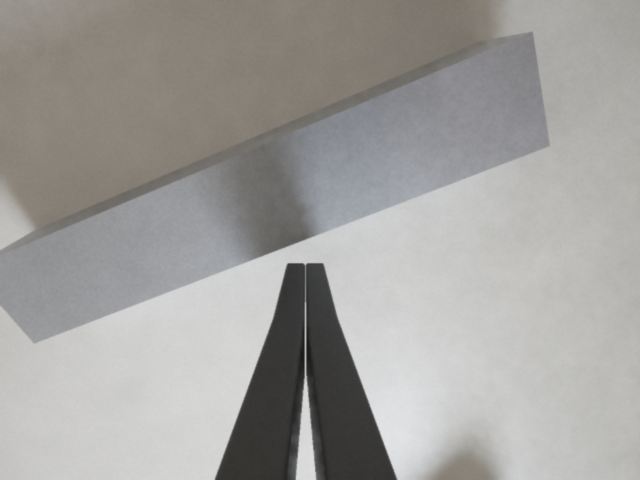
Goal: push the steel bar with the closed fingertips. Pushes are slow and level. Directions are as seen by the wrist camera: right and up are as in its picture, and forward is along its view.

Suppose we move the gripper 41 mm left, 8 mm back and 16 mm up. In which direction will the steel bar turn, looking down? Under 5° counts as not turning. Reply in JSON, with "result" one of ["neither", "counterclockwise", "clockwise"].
{"result": "clockwise"}

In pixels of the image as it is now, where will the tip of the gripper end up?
(157, 237)
